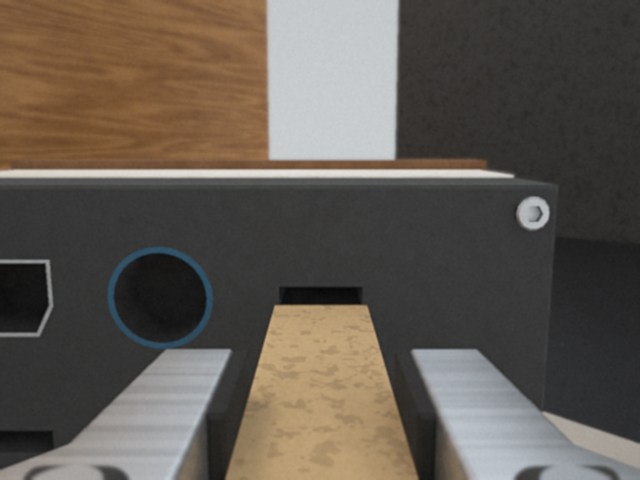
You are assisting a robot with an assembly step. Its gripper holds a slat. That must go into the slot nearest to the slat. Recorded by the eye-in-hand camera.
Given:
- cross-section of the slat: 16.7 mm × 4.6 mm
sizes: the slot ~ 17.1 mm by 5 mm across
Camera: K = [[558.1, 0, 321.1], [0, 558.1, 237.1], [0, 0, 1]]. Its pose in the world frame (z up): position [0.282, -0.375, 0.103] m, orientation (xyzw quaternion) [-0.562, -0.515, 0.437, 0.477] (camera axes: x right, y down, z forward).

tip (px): (321, 317)
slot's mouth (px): (320, 298)
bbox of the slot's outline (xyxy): [278, 286, 362, 310]
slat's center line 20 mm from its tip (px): (321, 358)
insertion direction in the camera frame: [0.00, -0.16, 0.99]
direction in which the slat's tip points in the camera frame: [0.00, -0.16, 0.99]
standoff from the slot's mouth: 13 mm
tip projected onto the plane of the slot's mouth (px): (321, 298)

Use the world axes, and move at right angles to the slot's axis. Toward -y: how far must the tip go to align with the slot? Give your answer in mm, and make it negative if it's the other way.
0

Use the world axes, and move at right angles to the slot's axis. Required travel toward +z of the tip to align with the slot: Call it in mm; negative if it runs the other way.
0

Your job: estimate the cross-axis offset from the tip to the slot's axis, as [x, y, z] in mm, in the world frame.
[0.0, -0.1, 0.1]

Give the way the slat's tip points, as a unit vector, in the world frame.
[-1.00, 0.09, 0.00]

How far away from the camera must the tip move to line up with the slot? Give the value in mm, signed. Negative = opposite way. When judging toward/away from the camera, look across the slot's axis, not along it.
0

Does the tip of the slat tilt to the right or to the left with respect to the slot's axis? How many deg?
0 deg
